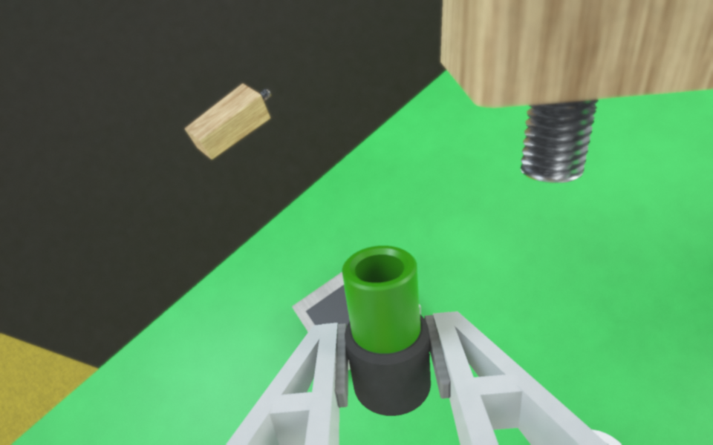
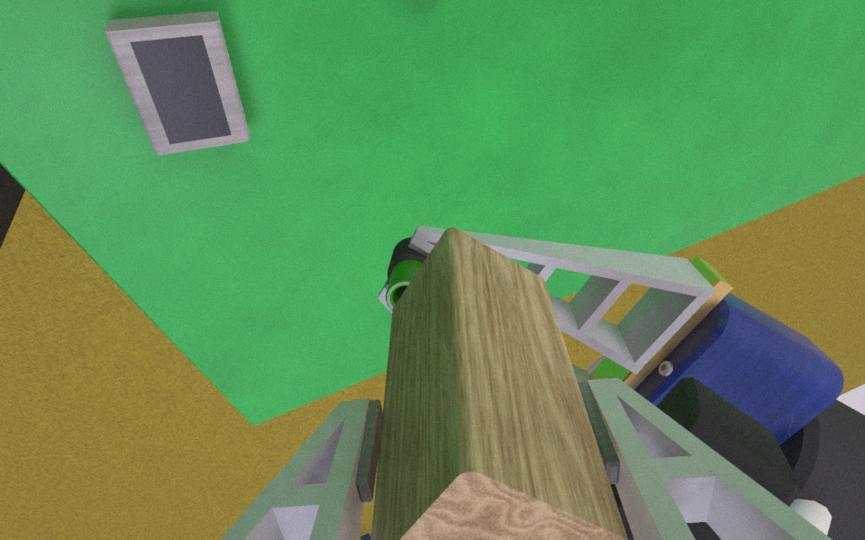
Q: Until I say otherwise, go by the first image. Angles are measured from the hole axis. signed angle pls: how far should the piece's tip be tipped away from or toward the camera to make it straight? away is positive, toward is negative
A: -2°

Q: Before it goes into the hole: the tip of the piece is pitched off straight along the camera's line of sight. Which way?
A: Away from the lens

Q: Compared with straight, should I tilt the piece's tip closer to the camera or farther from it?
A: Closer to the camera.

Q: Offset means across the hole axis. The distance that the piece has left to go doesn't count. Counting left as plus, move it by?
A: 25.1 mm

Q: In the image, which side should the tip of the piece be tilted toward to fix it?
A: Right

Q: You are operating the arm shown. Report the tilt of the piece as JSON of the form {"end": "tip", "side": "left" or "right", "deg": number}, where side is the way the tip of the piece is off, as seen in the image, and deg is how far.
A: {"end": "tip", "side": "left", "deg": 2}

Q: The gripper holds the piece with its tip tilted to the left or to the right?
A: The tip is tilted to the left.
